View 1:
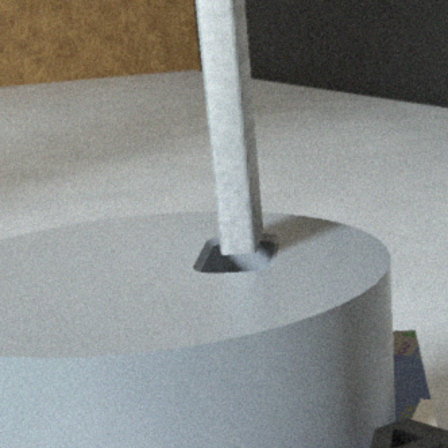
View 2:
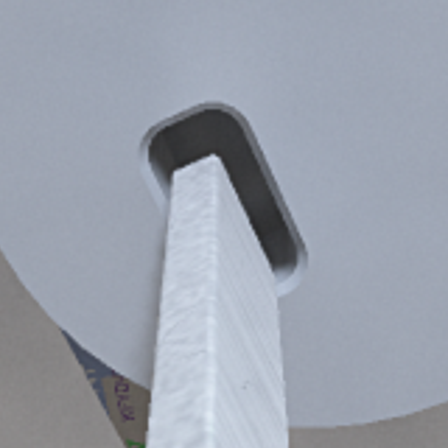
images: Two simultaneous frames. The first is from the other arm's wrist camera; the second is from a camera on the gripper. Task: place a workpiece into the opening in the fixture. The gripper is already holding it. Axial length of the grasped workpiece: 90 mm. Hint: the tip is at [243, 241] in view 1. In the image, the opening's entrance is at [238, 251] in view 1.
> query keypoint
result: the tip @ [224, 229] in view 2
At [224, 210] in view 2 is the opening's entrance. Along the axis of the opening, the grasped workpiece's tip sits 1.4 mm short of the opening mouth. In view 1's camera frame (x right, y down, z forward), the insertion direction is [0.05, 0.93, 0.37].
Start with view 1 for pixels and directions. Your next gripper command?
It's lined up and straight, so guide it straight in.
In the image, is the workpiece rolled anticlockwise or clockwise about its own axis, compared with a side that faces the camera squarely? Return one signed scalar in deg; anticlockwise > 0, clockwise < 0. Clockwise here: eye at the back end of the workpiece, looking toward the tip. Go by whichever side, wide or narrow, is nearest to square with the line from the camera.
-7
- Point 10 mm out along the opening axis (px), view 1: [233, 189]
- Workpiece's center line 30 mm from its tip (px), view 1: [225, 44]
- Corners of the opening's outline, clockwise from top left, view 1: [214, 237], [276, 234], [267, 268], [196, 272]
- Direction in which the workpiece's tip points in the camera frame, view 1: [0.05, 0.93, 0.37]
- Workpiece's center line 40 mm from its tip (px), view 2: [224, 394]
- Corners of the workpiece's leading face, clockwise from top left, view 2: [169, 173], [216, 152], [277, 283], [232, 302]
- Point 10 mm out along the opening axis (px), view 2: [224, 243]
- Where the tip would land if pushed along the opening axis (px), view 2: [224, 225]
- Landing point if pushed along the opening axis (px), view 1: [243, 249]
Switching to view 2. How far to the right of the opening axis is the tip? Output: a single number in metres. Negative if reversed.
0.0000
